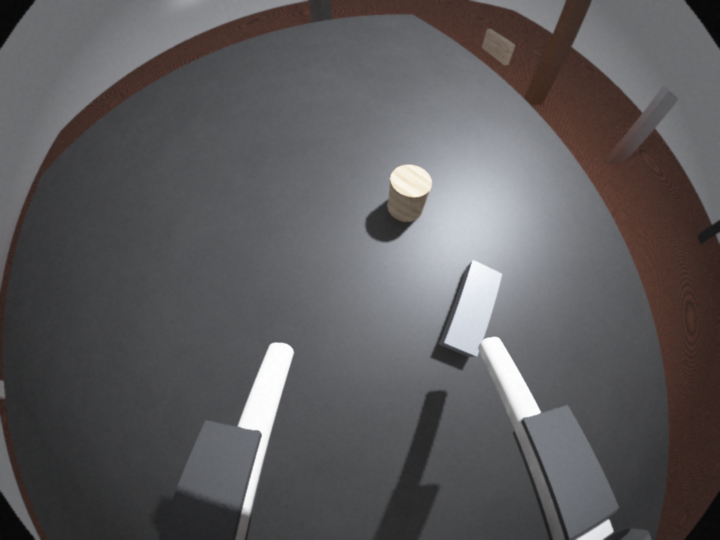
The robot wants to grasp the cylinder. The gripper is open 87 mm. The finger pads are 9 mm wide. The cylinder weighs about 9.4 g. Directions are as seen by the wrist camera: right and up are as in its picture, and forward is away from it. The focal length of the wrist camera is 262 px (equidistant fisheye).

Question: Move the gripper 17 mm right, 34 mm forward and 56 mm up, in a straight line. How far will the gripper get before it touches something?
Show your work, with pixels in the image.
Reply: Path of the gripper's tip: (388, 350) to (411, 235)
Height above the table: 37 mm to 23 mm
Nothing is in the way.
Answer: All the way

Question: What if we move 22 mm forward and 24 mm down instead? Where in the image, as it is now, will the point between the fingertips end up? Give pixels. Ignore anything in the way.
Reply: (383, 379)

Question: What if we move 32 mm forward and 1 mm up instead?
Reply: (382, 332)

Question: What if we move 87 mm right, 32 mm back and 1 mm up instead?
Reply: (584, 349)

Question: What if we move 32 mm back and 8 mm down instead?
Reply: (397, 400)
